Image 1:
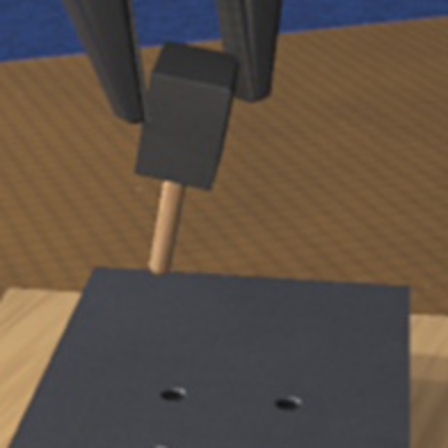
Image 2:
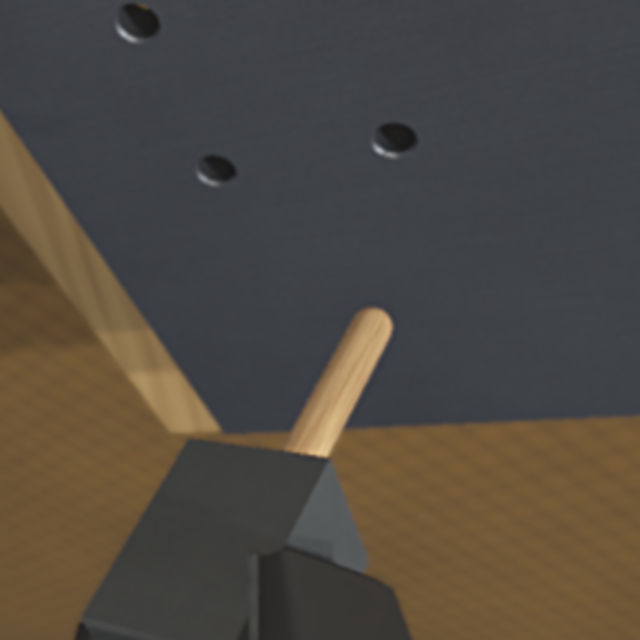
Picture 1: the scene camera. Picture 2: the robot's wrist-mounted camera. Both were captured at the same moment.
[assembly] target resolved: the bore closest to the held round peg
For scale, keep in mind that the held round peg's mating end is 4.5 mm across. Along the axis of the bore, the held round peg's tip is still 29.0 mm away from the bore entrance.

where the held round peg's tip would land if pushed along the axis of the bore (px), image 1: [160, 396]
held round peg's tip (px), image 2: [378, 314]
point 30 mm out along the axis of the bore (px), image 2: [358, 331]

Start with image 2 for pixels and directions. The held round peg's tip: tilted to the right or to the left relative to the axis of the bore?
right
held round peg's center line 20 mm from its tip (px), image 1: [173, 192]

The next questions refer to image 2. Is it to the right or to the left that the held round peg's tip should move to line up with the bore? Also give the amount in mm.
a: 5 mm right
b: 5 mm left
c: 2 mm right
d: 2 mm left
d

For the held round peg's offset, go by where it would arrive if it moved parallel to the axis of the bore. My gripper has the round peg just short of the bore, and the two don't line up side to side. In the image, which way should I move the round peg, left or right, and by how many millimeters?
Left, 2 mm
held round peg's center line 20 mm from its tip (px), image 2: [307, 446]
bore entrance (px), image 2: [394, 140]

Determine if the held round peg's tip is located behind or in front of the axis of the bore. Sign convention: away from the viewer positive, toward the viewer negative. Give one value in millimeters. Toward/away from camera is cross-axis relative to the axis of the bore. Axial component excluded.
-2
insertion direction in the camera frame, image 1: [0.03, 0.94, 0.33]
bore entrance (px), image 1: [173, 394]
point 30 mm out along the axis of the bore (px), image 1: [172, 266]
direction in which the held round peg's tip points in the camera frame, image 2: [0.46, -0.74, 0.48]

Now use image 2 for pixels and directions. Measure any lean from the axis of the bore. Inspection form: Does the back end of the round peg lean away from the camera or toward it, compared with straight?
The back end leans 5° toward the camera.

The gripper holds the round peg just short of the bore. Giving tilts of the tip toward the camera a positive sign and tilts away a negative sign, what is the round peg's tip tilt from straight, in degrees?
-5°
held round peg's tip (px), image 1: [159, 273]
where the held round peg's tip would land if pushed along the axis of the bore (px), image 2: [411, 128]

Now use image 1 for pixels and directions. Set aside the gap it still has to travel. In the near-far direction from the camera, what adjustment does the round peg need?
Move it farther from the camera.

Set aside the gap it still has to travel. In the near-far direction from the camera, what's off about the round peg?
It's too near the camera.
